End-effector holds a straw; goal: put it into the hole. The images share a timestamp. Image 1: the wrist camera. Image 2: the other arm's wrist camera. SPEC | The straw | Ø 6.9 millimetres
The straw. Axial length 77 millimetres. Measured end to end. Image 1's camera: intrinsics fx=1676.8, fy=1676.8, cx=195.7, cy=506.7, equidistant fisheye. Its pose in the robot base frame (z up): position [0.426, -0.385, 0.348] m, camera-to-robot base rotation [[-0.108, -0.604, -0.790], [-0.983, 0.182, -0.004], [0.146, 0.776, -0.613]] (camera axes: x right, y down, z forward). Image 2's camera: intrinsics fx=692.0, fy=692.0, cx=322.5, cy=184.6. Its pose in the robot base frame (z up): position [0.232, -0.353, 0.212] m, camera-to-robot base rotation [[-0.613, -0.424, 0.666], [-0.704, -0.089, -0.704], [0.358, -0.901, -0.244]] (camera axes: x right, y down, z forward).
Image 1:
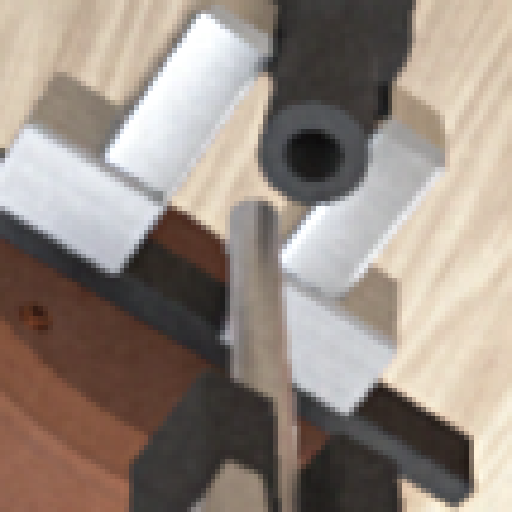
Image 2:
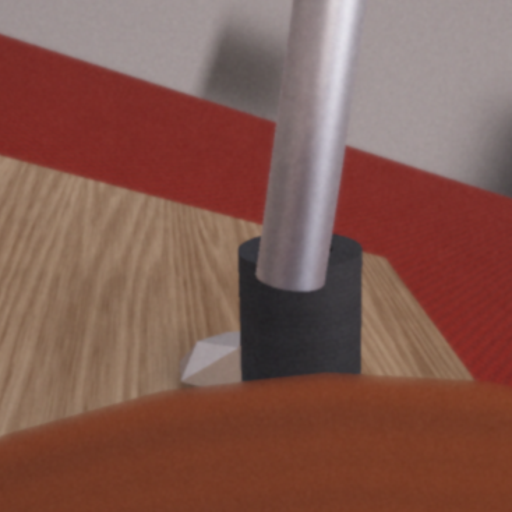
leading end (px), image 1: [253, 219]
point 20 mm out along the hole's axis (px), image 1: [302, 226]
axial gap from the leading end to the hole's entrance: 1 mm
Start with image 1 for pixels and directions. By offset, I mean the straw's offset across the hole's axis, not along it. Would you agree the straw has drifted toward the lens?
No
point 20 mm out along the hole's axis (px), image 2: [298, 76]
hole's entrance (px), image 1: [313, 155]
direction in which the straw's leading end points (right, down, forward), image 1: [0.00, -0.66, 0.75]
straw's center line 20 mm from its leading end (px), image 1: [258, 306]
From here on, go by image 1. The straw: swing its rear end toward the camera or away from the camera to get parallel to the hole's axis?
toward
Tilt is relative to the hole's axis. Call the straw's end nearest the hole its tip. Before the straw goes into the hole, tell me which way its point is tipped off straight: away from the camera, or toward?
Toward
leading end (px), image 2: [290, 278]
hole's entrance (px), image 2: [300, 248]
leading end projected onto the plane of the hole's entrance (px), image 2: [290, 284]
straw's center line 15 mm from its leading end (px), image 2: [311, 131]
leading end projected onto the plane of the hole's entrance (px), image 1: [254, 217]
